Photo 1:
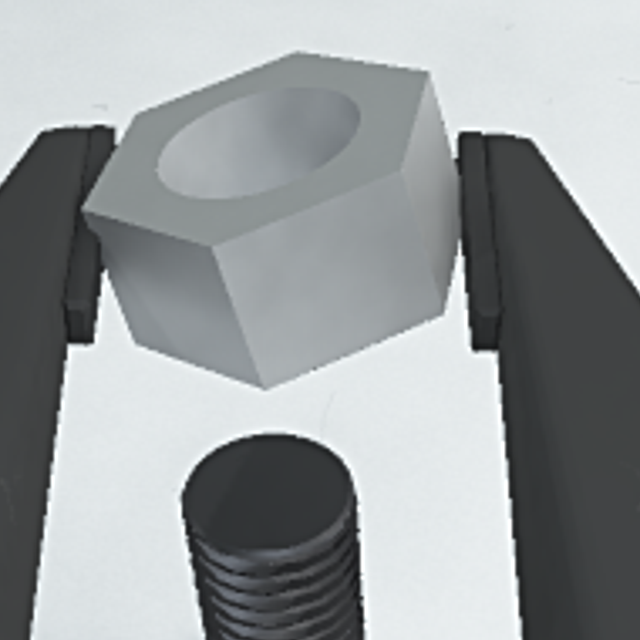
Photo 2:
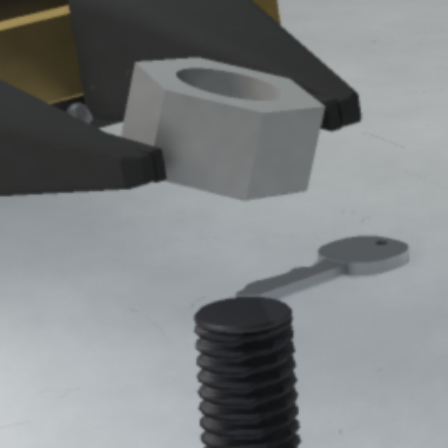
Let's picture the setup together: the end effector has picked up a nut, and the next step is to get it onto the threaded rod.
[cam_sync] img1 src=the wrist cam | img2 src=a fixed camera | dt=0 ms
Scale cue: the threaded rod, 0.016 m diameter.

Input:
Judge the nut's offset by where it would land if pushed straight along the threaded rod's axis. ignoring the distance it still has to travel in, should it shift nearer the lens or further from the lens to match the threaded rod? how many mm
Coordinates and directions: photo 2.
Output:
further from the lens, 3.9 mm
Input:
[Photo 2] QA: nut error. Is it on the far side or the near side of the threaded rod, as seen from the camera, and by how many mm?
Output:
Near side, 3.9 mm
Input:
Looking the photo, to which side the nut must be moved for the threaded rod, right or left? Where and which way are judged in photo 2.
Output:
Right
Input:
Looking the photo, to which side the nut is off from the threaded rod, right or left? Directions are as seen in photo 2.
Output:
Left
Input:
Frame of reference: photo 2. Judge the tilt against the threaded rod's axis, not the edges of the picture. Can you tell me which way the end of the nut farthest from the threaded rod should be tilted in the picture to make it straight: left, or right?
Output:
Left
